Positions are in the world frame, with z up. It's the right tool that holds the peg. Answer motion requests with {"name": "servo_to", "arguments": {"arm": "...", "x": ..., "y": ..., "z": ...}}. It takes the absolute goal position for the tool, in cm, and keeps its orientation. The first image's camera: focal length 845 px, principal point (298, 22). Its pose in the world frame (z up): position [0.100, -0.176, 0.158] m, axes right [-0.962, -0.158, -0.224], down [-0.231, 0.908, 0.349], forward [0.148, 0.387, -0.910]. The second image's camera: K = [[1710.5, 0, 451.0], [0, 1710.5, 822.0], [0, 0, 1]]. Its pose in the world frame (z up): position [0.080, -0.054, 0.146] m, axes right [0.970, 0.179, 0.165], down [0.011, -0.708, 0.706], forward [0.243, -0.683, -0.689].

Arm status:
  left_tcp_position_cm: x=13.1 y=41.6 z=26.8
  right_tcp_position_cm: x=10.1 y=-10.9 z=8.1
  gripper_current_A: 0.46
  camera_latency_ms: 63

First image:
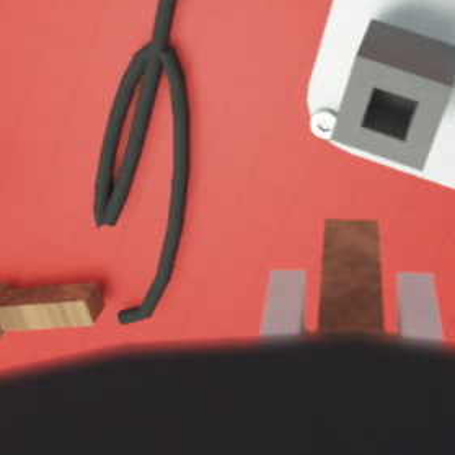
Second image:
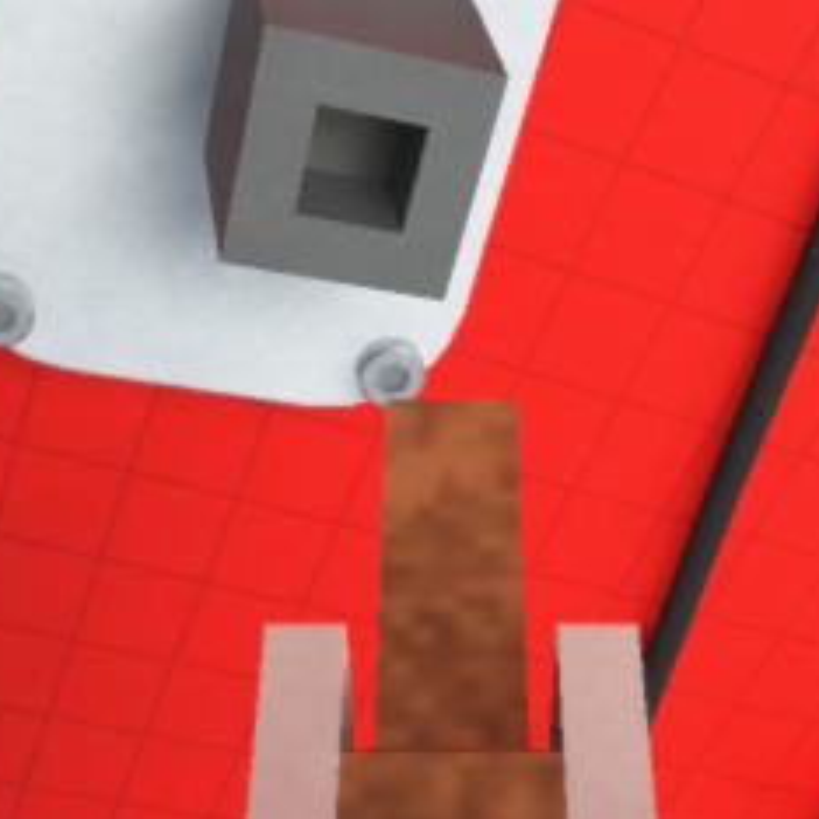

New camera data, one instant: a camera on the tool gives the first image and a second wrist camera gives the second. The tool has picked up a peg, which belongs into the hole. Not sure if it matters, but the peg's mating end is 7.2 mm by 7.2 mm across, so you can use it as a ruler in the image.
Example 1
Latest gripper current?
0.46 A
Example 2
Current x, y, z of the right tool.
x=10.1 y=-10.9 z=8.1
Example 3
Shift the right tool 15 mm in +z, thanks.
{"name": "servo_to", "arguments": {"arm": "right", "x": 10.1, "y": -10.9, "z": 9.6}}
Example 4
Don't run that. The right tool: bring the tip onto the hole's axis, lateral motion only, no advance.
{"name": "servo_to", "arguments": {"arm": "right", "x": 10.1, "y": -11.0, "z": 8.1}}
